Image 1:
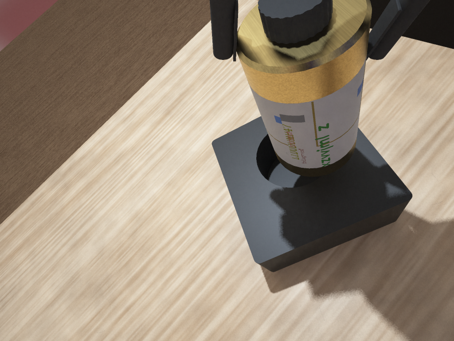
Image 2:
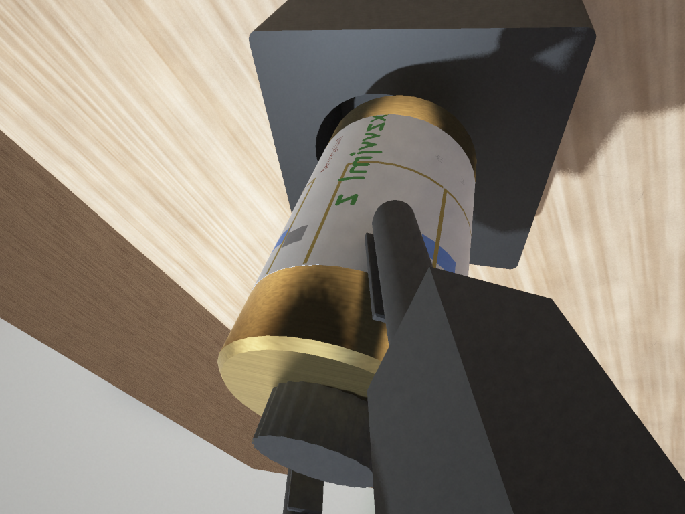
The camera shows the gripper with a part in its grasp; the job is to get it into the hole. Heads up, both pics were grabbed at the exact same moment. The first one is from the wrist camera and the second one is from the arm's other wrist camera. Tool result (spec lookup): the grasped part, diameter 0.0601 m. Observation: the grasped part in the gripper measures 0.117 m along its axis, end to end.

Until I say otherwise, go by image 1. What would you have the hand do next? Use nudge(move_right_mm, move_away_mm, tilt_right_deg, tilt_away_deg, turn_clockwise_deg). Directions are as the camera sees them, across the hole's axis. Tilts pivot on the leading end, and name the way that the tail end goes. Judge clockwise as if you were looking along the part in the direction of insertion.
nudge(-18.0, 8.6, 0, 0, 0)
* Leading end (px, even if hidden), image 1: (313, 143)
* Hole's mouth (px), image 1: (292, 153)
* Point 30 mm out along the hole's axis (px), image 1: (287, 134)
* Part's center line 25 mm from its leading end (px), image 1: (310, 124)
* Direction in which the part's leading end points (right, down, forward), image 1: [0.34, 0.44, 0.83]
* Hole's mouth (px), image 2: (380, 160)
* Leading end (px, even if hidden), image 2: (400, 163)
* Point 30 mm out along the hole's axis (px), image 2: (367, 199)
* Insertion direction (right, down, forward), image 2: [0.26, -0.72, 0.64]
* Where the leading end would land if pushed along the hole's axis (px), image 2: (408, 134)
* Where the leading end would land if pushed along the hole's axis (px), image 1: (315, 157)
